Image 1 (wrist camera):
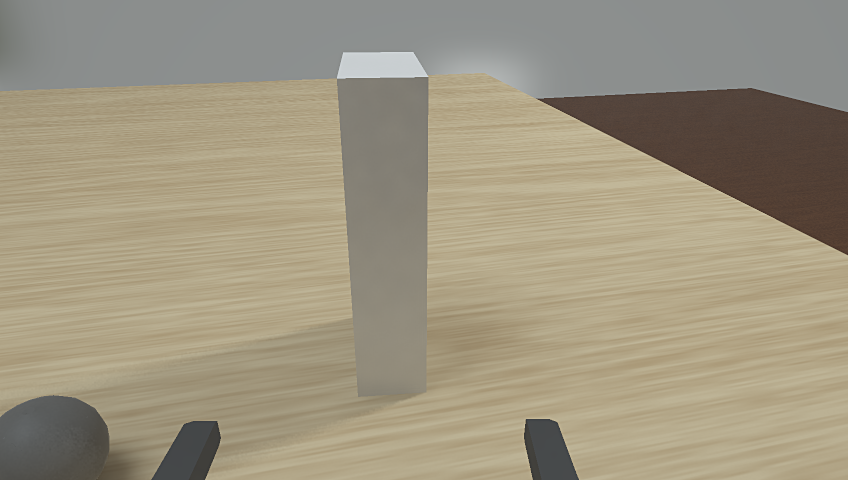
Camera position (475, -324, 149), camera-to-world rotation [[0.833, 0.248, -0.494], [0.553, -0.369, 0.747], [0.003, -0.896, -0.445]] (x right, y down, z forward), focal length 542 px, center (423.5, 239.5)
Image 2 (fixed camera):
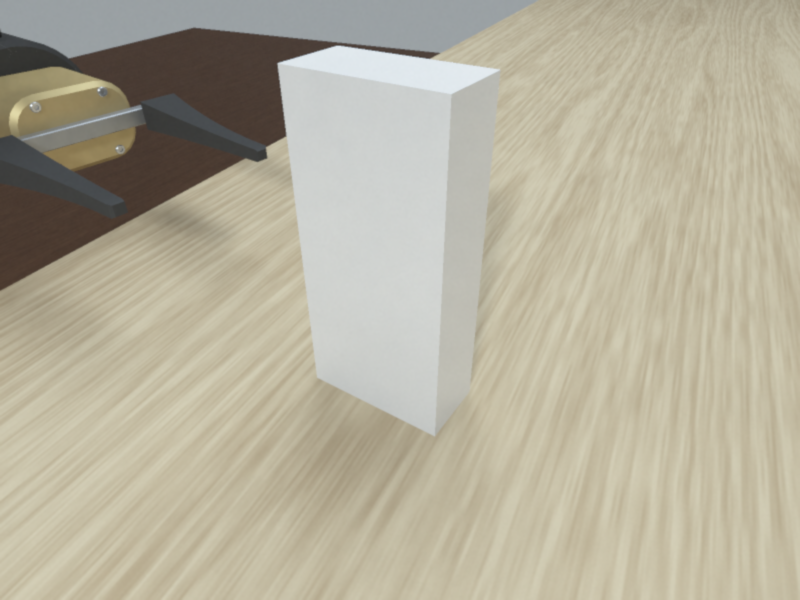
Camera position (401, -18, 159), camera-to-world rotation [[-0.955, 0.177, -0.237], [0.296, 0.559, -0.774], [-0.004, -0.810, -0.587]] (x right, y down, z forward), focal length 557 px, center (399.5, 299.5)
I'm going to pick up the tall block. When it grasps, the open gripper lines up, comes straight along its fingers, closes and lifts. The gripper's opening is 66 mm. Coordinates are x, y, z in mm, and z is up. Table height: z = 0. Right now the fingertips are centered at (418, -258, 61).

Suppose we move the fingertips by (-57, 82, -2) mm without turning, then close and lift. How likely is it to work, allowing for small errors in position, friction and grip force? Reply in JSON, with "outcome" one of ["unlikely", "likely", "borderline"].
{"outcome": "likely"}

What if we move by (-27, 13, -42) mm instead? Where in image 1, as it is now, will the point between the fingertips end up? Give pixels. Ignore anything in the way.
(333, 466)
